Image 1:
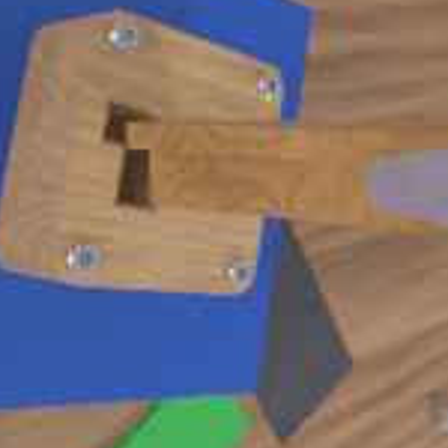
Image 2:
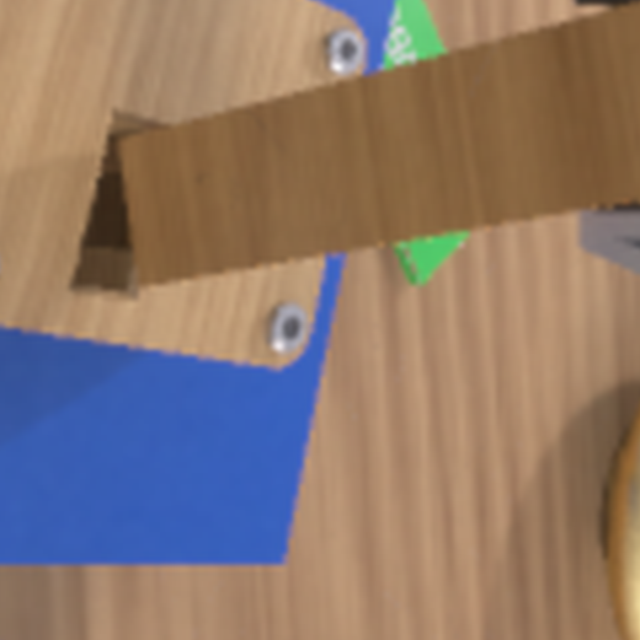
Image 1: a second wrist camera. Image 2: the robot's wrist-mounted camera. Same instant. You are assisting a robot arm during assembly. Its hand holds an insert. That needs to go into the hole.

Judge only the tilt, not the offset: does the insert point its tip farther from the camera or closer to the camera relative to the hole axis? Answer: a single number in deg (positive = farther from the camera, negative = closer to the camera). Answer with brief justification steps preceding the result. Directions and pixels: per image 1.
If it were straight, the insert would be seen about 32° from end-on
It's seen about 43° from end-on
Its rear end leans 43 - 32 = 11° farther from the camera, so its tip points closer to the camera
=> -11

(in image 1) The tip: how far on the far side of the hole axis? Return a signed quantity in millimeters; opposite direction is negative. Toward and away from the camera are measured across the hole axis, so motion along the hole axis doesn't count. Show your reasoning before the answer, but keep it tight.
Image 1: tip at (161, 161), hole at (147, 159)
Image 2: tip at (186, 207), hole at (166, 216)
Let g be the gap along the axis, d the offset away from image 1's camera, and s the offset downward in image 1
s ≈ 0.2 mm
In image 1 it looks 2.8 mm out along the axis: 0.52 g + 0.85 d = 2.8
In image 2 it looks -1.2 mm across the axis (down is positive): -1.0 d - 0.02 s = -1.2
Solving: g = 3.4 mm, d = 1.2 mm
=> +1.2

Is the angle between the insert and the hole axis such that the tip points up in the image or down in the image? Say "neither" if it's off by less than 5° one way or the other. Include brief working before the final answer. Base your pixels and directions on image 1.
Tip at (161, 161)
50 mm back along its center line: (356, 174)
If it were straight, that would be at (324, 165)
The difference has a component of 8.8 px down in the image
At about 5.55 px/mm, that's 8.8 / 5.55 = 1.6 mm
Its rear end leans asin(1.6 / 50) = 2° that way, so its tip points up in the image
=> neither

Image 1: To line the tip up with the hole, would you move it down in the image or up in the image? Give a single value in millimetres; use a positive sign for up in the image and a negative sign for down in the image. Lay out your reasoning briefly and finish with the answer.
Tip at (161, 161), hole at (147, 159)
Gap along the axis ≈ 3.4 mm
Pushed straight in, it lands at (152, 160)
Its miss has a component of 1.0 px down in the image
Scale that way ≈ 4.61 px/mm
Offset = 1.0 / 4.61 = 0.2 mm
=> +0.2

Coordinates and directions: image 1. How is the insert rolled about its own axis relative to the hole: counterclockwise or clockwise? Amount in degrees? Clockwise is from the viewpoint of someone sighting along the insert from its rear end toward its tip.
17° counterclockwise

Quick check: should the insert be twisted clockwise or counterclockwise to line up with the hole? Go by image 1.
clockwise
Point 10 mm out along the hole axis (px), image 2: (218, 219)
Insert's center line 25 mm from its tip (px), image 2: (331, 176)
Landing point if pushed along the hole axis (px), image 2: (168, 206)
